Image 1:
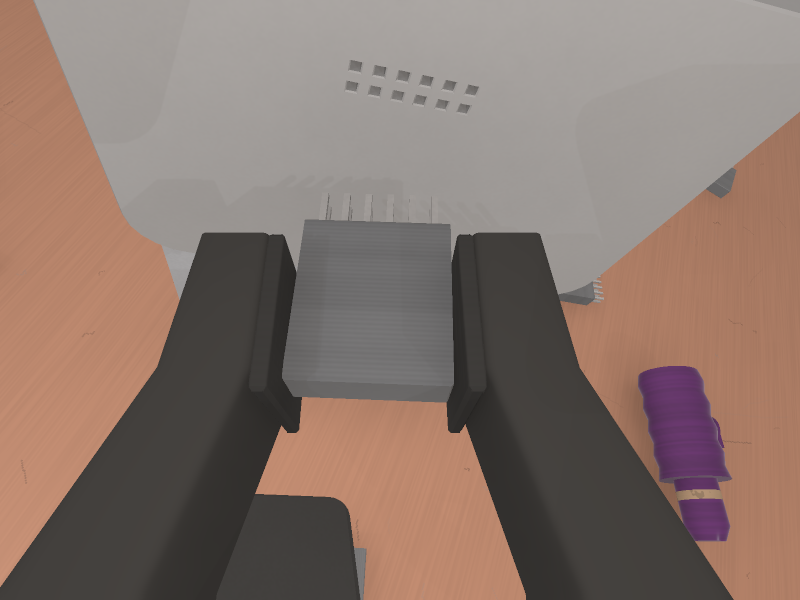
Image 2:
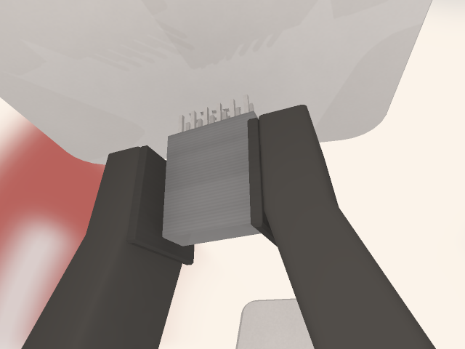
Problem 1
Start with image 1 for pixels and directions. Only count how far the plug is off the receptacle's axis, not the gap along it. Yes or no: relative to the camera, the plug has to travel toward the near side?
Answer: Yes
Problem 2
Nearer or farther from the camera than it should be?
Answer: farther
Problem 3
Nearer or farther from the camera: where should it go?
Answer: nearer
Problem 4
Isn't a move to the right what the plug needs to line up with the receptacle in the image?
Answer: Yes
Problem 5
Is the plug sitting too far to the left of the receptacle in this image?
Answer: Yes
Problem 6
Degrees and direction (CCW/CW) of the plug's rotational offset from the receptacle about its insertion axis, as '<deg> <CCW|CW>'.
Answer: 13 CCW
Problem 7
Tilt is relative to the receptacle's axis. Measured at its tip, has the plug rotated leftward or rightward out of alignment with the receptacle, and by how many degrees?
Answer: Rightward, 2°
